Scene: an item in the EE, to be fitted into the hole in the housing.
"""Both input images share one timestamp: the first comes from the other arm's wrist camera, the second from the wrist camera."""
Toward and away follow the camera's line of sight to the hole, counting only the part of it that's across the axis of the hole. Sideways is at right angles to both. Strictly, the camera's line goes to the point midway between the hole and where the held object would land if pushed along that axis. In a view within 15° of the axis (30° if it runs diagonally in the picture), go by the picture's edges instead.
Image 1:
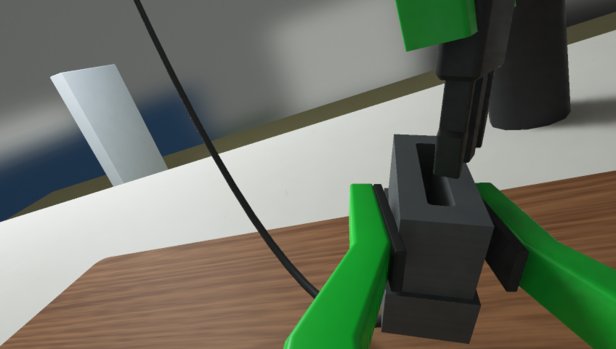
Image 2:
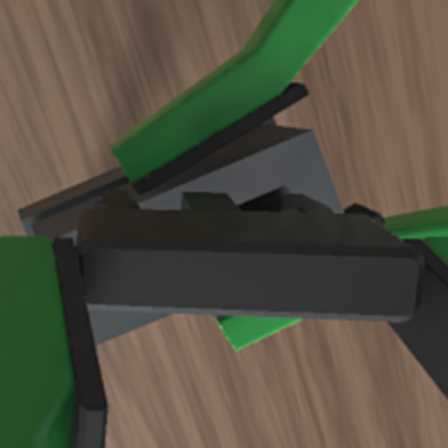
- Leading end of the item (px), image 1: (460, 158)
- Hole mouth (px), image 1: (432, 169)
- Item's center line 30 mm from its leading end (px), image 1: (479, 32)
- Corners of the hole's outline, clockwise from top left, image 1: (415, 143), (436, 143), (456, 206), (427, 204)
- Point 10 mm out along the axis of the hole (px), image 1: (438, 135)
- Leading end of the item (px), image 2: (202, 209)
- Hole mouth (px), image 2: (195, 242)
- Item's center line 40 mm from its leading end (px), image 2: (245, 281)
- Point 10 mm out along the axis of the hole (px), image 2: (212, 254)
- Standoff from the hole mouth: 5 mm
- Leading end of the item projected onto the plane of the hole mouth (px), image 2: (195, 204)
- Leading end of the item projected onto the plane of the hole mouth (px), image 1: (456, 175)
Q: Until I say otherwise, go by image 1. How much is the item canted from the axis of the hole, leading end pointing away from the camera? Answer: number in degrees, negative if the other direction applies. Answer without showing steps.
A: -8
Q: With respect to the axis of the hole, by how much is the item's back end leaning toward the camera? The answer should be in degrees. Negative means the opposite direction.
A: -8
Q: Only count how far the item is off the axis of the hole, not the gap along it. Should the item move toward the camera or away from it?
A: away
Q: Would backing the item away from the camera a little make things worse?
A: No
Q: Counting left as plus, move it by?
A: 6 mm
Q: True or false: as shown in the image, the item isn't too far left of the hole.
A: True
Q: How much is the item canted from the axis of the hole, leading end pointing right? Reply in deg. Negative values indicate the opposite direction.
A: 2
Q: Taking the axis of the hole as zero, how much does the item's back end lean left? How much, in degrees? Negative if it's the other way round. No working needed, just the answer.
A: 2
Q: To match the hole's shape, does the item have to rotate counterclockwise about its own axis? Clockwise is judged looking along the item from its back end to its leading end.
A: Yes
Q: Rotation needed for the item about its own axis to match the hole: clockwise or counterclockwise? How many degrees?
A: Counterclockwise, 23°
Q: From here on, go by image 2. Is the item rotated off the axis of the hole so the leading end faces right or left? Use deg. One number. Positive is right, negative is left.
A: 7
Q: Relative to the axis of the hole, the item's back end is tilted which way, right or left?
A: Left
